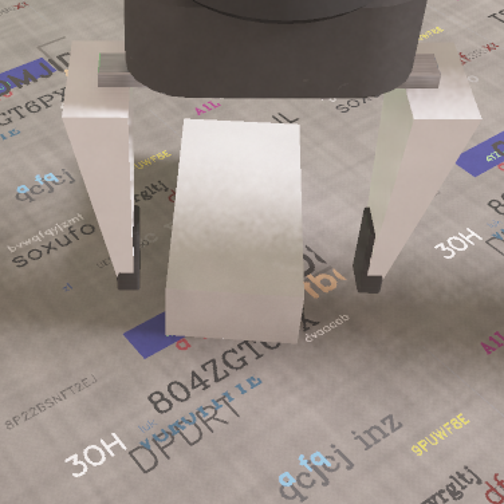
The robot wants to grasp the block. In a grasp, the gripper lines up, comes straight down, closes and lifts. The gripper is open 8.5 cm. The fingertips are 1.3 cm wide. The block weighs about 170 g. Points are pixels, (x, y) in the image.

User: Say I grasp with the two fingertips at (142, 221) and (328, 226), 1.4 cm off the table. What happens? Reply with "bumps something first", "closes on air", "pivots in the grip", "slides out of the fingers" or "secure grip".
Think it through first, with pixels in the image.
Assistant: Way in: clear.
The fingers overlap it by 1.5 cm from their tips.
Width at the pads: 5.6 cm
Once gripped, the pads press on it head-on.
Weight: about 170 g
Center of mass: (236, 223), 0.1 cm horizontally from the middle of where it's gripped
The pads can hold that.
Answer: secure grip
